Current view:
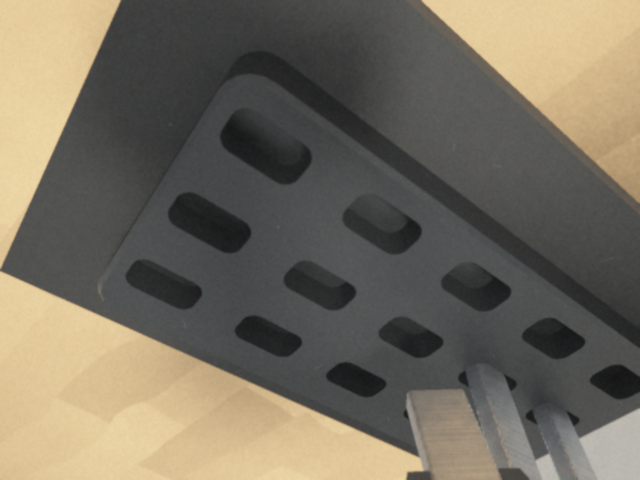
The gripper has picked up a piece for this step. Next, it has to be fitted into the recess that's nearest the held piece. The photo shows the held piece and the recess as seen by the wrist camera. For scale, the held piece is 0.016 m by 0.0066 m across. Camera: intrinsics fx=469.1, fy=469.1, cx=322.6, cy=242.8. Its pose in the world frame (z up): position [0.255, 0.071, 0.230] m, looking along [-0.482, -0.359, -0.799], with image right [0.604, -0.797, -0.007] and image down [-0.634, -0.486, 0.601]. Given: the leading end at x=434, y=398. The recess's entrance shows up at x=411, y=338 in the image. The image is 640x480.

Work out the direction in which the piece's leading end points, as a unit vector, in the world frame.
[-0.20, -0.11, -0.97]

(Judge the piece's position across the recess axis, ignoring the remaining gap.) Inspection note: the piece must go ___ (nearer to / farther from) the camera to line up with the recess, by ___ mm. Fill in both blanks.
Farther from, 4.1 mm

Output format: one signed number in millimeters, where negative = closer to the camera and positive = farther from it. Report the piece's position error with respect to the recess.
-4.1

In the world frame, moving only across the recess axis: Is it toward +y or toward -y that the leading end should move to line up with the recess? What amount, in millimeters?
-y, 1.1 mm

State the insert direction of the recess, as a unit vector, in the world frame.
[0.00, 0.00, -1.00]

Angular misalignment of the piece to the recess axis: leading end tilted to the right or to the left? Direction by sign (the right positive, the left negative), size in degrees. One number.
-5

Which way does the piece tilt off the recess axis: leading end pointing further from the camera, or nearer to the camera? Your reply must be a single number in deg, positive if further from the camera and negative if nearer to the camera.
12

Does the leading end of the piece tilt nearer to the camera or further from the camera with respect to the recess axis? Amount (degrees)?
Further, 12°

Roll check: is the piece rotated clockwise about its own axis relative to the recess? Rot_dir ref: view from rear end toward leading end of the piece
No

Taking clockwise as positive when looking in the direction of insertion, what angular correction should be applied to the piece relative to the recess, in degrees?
38°
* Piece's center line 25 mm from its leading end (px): x=461, y=475
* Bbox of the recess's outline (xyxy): [378, 316, 443, 358]
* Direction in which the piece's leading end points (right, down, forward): [-0.03, -0.41, 0.91]
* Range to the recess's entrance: 16.2 cm
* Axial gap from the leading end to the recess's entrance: 26.6 mm
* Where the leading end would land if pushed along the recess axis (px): x=419, y=328
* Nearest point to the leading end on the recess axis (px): x=424, y=408
